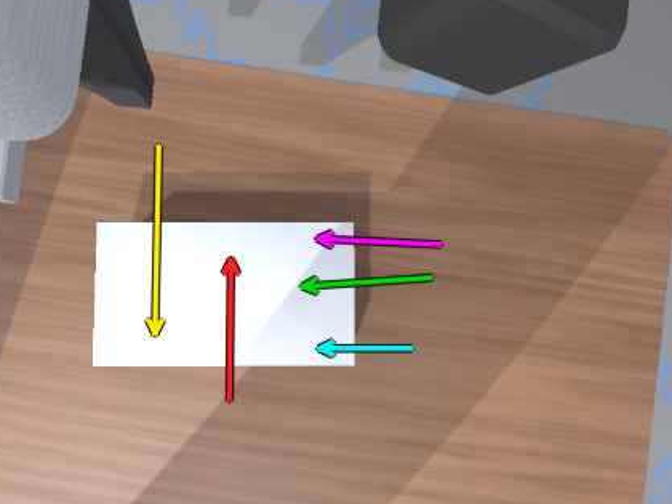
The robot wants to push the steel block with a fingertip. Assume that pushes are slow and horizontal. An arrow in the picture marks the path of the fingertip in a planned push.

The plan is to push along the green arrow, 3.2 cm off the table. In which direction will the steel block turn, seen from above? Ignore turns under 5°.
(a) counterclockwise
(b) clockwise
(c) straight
c
